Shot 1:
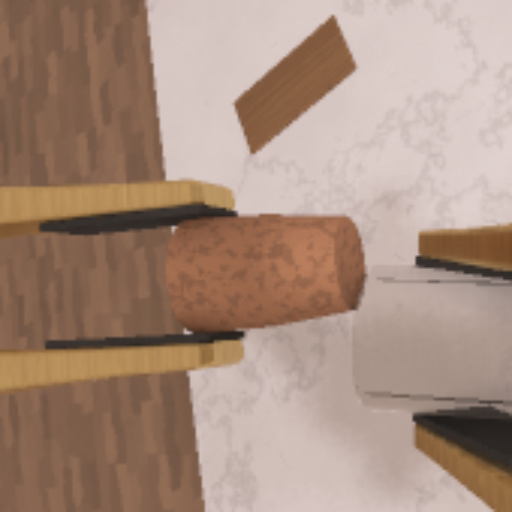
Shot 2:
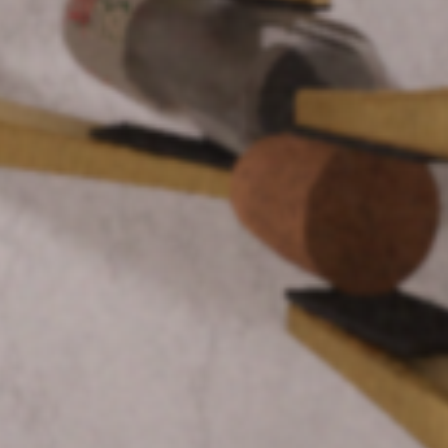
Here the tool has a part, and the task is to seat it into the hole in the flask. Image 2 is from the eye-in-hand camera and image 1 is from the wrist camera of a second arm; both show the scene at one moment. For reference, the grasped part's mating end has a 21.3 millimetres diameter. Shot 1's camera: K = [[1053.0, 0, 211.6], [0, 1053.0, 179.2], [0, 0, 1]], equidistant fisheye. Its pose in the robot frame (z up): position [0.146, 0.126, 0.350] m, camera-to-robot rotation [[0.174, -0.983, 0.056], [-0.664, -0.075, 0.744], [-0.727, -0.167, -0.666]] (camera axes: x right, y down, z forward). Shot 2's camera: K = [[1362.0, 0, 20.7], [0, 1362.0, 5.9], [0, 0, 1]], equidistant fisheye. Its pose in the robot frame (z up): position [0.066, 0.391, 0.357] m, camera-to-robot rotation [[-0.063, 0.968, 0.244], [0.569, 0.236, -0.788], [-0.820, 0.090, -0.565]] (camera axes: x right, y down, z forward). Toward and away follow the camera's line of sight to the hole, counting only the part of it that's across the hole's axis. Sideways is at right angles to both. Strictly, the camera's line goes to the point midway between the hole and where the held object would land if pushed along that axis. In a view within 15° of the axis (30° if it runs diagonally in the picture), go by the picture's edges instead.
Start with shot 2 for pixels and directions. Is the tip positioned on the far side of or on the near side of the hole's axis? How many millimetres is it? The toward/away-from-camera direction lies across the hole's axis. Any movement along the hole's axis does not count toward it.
1 mm to the near side
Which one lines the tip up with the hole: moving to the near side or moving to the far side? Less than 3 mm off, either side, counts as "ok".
ok
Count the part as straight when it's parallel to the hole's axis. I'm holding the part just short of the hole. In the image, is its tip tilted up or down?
Down
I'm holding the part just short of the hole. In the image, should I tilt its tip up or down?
Up
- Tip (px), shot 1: [350, 263]
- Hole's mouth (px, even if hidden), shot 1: [374, 336]
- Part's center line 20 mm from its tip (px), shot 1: [251, 272]
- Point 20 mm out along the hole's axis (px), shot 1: [277, 331]
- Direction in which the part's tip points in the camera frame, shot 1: [0.90, -0.12, -0.43]
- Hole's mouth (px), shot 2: [318, 102]
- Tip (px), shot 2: [278, 188]
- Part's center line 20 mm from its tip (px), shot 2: [334, 205]
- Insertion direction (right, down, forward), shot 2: [-0.24, -0.12, 0.96]
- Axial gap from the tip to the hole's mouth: 3 mm
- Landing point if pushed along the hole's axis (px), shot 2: [271, 184]
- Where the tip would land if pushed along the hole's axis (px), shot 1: [365, 263]
